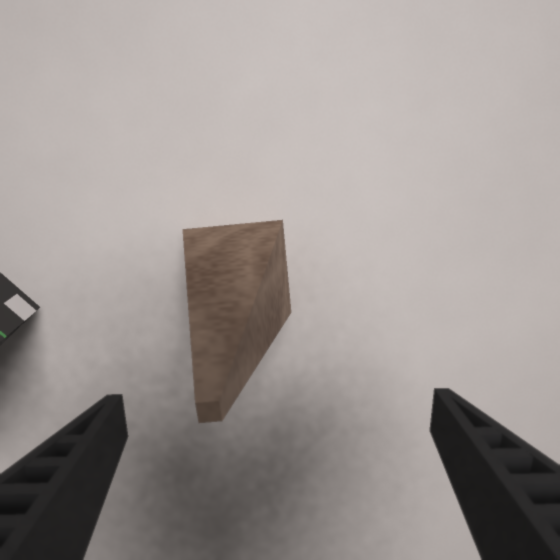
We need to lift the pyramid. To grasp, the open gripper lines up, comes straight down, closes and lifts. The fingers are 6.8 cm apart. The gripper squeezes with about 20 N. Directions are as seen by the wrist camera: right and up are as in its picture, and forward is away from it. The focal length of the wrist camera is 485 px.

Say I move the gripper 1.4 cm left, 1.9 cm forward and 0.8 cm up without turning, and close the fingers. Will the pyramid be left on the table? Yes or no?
No

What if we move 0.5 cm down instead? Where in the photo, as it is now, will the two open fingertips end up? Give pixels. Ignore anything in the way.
[125, 437] and [431, 431]

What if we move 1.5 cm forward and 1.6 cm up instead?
[143, 336] and [412, 332]

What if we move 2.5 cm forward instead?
[154, 389] and [402, 385]

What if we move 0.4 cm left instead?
[109, 416] and [415, 411]
